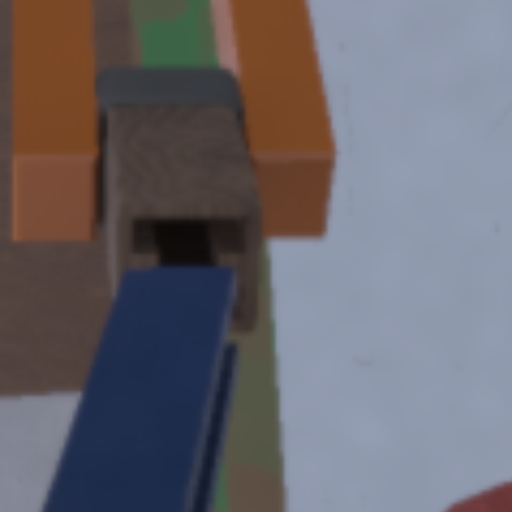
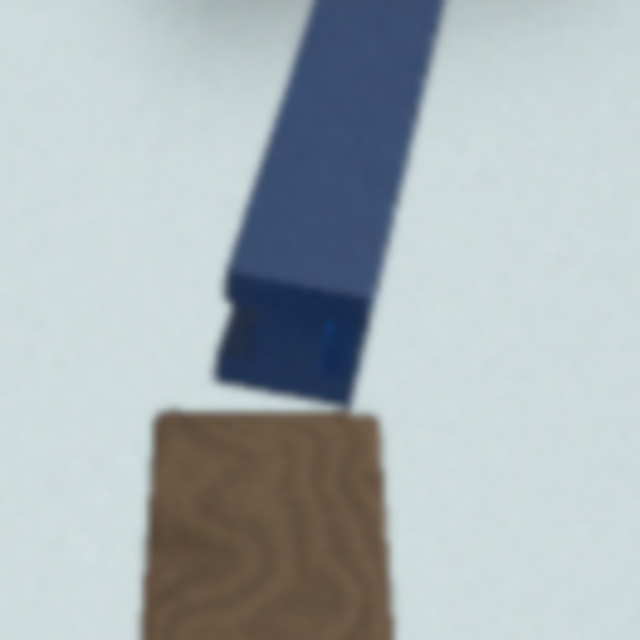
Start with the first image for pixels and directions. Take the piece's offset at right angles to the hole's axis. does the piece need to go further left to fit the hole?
no
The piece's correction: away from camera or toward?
Away from the camera.
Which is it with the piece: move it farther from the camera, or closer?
Move it farther from the camera, 2.5 mm.
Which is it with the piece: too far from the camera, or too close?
Too close to the camera, 2.5 mm.
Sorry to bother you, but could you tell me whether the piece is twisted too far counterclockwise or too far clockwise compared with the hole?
Counterclockwise
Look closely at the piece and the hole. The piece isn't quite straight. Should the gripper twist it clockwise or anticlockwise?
clockwise
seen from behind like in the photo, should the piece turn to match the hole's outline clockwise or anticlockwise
clockwise
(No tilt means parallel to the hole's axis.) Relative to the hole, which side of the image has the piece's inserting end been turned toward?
Right
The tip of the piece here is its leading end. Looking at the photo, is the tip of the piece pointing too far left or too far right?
It's pointing too far right.
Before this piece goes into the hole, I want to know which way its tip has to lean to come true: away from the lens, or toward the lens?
Toward the lens
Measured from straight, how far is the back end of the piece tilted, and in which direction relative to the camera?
3°, toward the camera
